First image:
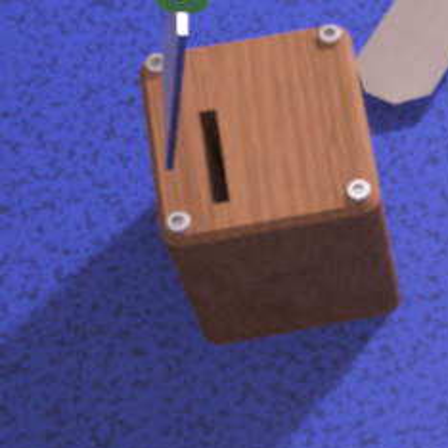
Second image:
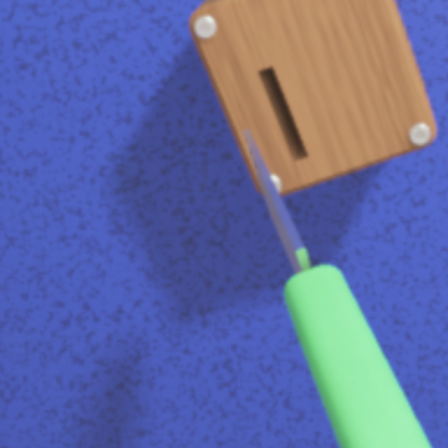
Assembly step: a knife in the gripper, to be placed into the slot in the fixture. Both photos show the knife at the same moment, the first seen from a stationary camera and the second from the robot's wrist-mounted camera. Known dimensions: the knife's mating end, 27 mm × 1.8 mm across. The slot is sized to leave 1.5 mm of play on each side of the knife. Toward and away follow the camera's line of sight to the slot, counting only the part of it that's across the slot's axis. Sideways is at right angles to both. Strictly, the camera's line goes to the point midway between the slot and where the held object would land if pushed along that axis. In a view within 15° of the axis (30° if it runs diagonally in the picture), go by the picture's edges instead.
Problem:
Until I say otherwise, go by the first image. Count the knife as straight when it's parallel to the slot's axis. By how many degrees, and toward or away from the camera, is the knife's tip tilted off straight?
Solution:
12 degrees, away from the camera.

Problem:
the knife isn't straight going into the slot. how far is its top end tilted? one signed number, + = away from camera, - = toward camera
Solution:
-12°

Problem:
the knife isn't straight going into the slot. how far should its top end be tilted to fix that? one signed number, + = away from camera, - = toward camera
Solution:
+12°

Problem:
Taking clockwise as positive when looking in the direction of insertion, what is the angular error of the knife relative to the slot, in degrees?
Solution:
5°

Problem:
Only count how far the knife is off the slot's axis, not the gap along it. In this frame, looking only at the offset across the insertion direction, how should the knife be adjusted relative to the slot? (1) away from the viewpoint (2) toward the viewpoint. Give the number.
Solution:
1

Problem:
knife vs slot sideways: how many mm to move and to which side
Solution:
10 mm, right

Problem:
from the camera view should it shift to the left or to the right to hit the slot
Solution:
to the right

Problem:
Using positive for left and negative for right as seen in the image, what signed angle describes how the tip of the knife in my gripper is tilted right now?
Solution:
12°

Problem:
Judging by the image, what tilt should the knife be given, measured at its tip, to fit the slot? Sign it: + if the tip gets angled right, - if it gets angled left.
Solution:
12°

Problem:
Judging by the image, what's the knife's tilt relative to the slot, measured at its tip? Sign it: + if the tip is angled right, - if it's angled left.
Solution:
-12°
